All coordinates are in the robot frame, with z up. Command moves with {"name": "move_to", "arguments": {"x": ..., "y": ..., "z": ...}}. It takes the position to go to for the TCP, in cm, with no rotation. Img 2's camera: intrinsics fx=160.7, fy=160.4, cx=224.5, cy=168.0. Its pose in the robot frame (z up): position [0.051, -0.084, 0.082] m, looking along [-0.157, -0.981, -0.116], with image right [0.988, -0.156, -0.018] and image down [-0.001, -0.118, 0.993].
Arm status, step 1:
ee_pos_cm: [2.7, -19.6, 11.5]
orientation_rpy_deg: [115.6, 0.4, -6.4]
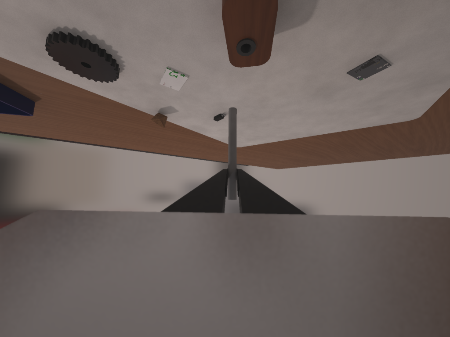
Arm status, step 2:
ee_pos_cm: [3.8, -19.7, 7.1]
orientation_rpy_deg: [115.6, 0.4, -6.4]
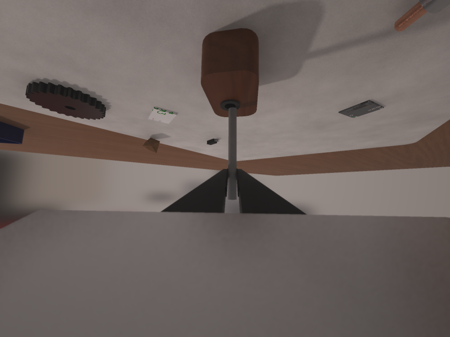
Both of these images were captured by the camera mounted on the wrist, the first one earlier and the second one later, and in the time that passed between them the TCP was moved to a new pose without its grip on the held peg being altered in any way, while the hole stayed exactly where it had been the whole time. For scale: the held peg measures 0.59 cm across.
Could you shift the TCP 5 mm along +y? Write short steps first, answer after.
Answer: Now at [3.8, -19.7, 7.1]
Move by [0.0, 0.5, 0.0]
x: 3.8 + 0.0 = 3.8
y: -19.7 + 0.5 = -19.2
z: 7.1 + 0.0 = 7.1
Final answer: {"name": "move_to", "arguments": {"x": 3.8, "y": -19.2, "z": 7.1}}
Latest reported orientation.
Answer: [115.6, 0.4, -6.4]
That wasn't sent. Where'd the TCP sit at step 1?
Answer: [2.7, -19.6, 11.5]
